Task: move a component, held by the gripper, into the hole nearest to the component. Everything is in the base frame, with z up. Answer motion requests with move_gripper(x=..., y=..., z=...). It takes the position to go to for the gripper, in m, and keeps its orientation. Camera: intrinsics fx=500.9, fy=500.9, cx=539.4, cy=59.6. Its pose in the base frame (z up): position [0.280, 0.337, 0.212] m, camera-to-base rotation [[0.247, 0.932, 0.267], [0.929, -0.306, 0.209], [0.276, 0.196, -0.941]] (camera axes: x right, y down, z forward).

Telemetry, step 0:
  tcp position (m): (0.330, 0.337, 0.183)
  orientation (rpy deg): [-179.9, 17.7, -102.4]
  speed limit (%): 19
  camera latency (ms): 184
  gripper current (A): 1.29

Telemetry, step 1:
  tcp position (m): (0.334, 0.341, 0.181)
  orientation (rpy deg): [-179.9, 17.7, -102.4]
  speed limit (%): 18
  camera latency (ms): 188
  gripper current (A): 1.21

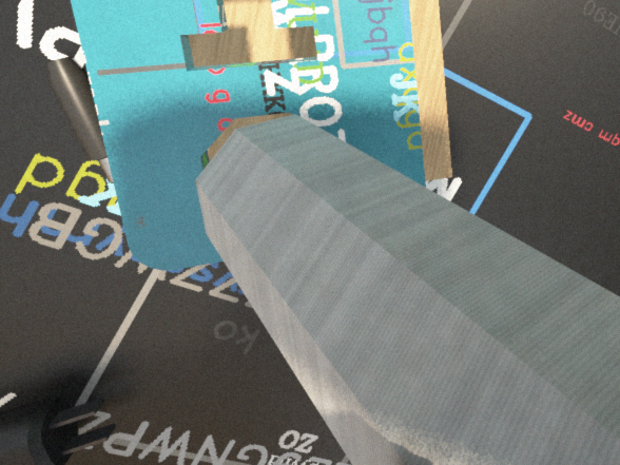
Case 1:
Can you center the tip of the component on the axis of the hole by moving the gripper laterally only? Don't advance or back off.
move_gripper(x=0.336, y=0.335, z=0.181)
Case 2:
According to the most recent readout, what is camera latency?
188 ms
